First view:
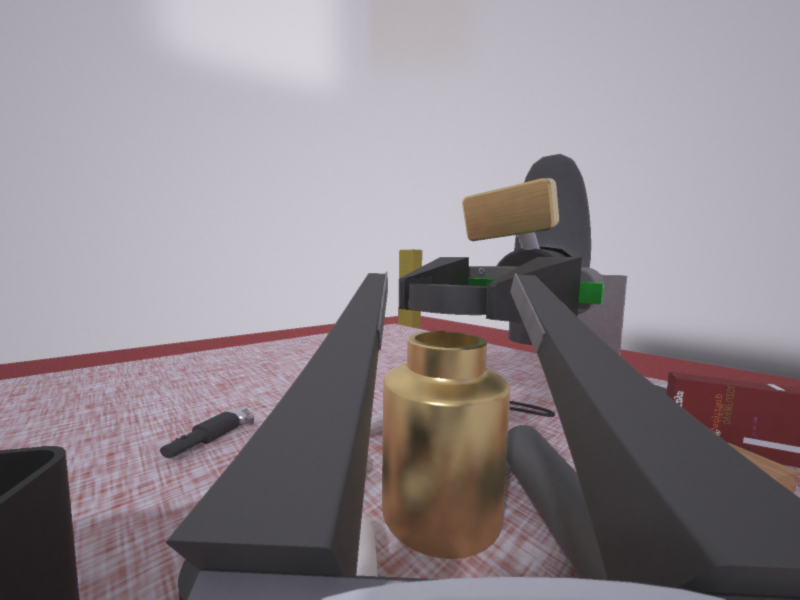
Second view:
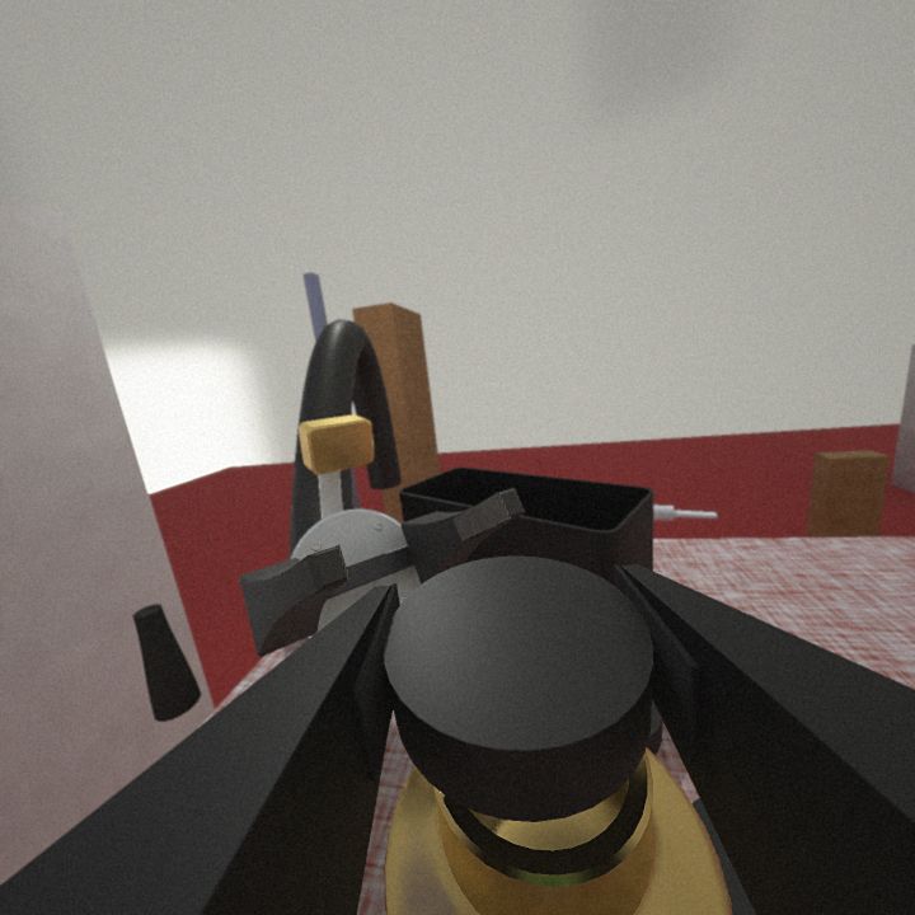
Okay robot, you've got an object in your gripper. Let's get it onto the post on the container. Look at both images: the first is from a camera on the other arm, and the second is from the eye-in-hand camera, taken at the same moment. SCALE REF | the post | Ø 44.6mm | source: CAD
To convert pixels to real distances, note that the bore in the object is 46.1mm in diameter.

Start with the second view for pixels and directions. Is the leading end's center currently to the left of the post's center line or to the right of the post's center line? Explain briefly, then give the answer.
Leading end at (515, 678), post at (534, 743)
Gap along the axis ≈ 16.7 mm
Pushed straight on, it lands at (521, 744)
Its miss has a component of 13.3 px left
Scale that way ≈ 4.77 px/mm
Offset = 13.3 / 4.77 = 2.8 mm
=> left
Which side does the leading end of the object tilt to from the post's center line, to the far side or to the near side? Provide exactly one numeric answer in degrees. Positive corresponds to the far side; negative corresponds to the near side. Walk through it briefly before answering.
If it were straight, the object would be seen about 46° from end-on
It's seen about 44° from end-on
Its top leans 46 - 44 = 2° to the near side, so its leading end points to the far side
=> 2
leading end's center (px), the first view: (452, 309)
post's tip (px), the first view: (446, 338)
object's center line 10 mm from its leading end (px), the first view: (453, 292)
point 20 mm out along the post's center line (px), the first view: (447, 303)
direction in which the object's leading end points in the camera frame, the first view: [-0.04, 1.00, 0.07]
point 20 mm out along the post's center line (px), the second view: (528, 663)
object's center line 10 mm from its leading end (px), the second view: (512, 637)
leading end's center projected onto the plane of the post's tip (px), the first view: (451, 339)
